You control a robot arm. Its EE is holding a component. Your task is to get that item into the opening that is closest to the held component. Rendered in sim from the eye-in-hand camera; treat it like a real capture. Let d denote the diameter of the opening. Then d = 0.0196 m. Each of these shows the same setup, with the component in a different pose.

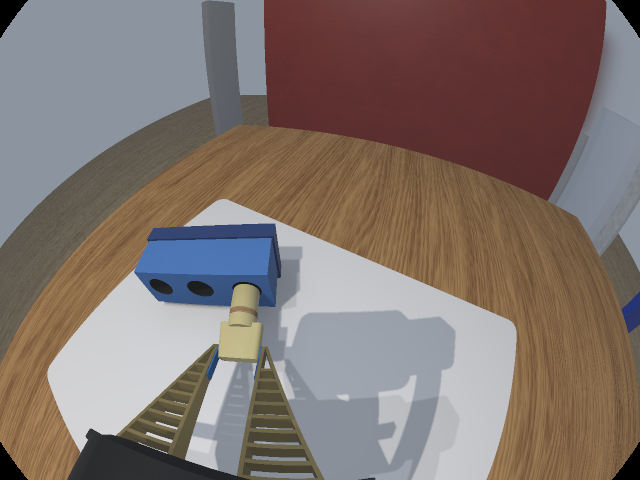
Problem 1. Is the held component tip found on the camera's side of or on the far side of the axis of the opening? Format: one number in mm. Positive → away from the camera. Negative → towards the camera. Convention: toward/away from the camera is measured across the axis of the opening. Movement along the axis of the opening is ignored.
0.0

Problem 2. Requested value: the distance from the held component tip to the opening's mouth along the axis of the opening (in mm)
0.5 mm

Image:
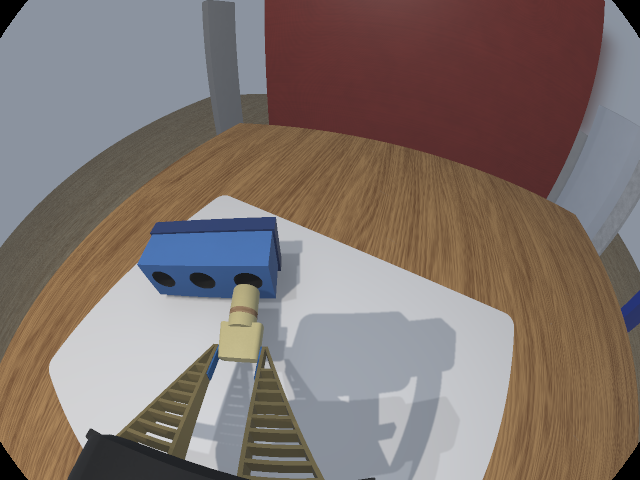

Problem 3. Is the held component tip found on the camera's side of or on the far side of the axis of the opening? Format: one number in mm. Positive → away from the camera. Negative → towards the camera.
0.3

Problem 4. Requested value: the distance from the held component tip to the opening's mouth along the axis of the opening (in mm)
7.1 mm

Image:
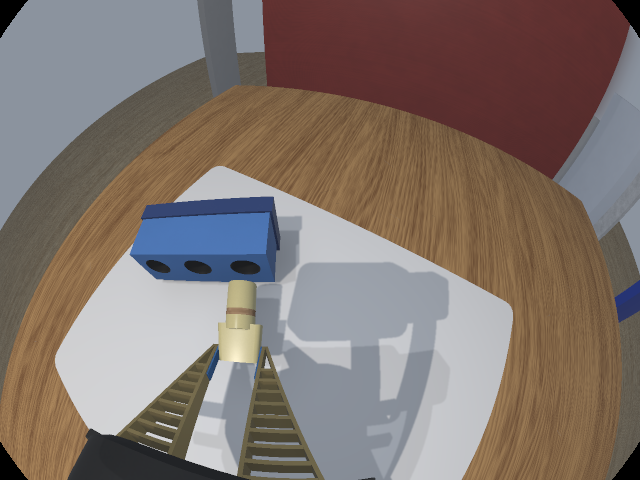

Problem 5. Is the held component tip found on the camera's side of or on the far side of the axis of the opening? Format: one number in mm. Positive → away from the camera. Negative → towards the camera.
-2.5

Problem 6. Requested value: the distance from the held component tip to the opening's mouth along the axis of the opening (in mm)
12.0 mm

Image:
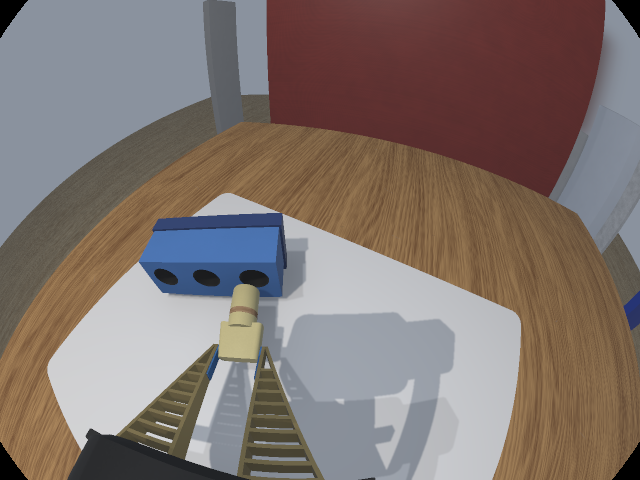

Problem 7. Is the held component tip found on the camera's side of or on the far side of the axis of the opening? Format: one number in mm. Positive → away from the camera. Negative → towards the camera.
6.0

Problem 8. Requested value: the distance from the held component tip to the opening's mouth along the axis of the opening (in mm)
6.0 mm

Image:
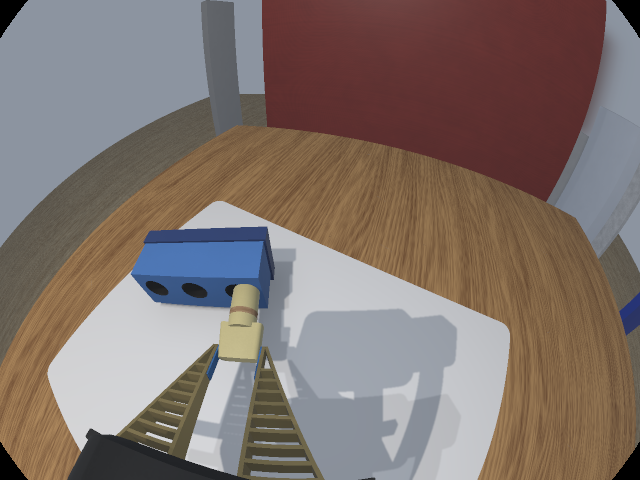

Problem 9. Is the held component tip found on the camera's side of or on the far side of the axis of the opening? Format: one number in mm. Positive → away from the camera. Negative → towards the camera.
-5.2

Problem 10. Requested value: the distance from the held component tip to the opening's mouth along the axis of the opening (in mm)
0.8 mm

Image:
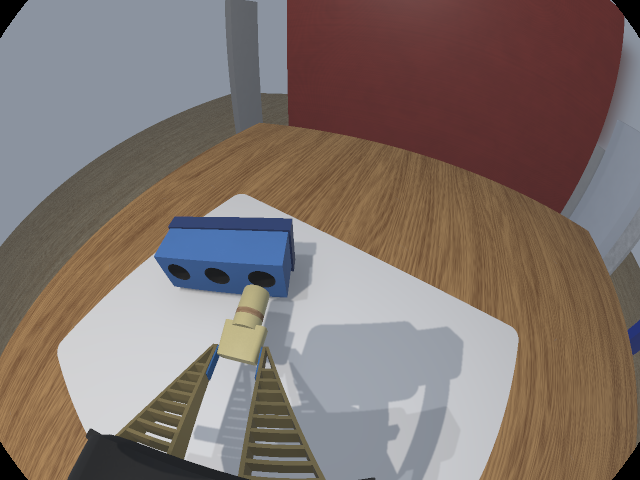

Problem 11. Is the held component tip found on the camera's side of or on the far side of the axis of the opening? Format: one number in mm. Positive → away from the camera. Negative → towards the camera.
-3.8

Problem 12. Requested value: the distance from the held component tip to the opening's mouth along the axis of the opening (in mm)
12.4 mm

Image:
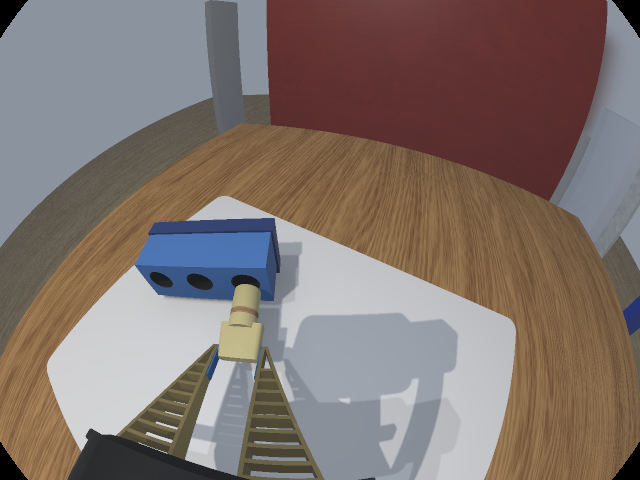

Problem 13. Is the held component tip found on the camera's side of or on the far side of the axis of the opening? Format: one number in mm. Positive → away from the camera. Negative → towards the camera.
0.9

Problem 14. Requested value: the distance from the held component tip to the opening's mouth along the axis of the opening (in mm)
4.7 mm

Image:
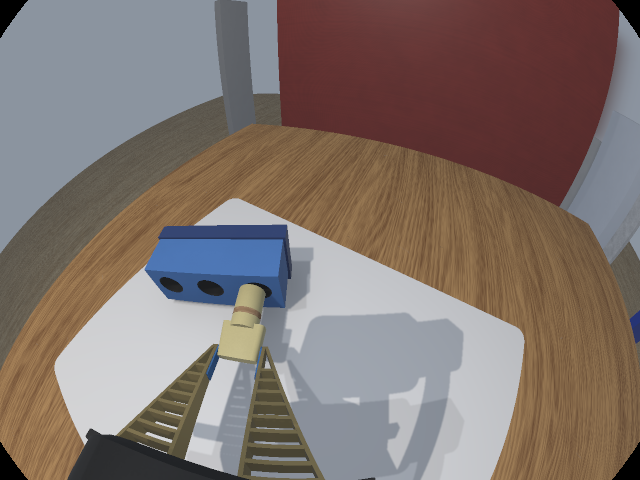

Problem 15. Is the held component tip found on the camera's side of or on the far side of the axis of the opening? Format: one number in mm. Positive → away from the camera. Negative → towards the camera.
-1.0

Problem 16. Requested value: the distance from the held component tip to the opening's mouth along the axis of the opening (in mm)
1.3 mm
